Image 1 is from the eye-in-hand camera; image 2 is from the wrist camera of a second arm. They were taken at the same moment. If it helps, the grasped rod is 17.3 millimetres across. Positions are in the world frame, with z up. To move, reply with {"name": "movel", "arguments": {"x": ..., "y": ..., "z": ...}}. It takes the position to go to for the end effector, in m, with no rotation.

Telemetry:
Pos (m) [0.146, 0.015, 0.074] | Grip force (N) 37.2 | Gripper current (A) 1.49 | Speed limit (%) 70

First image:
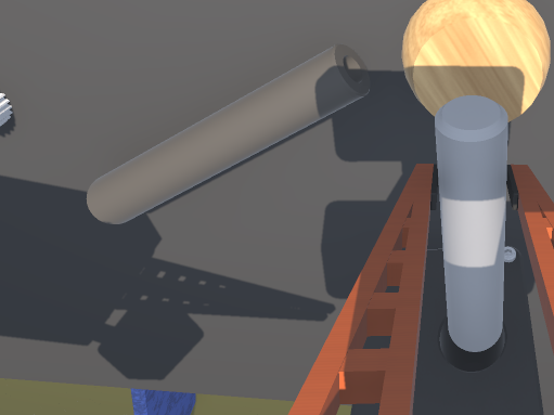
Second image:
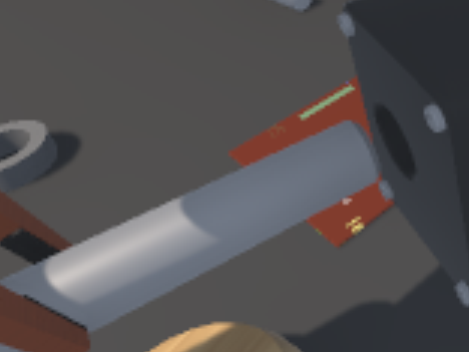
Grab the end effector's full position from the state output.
[0.146, 0.015, 0.074]
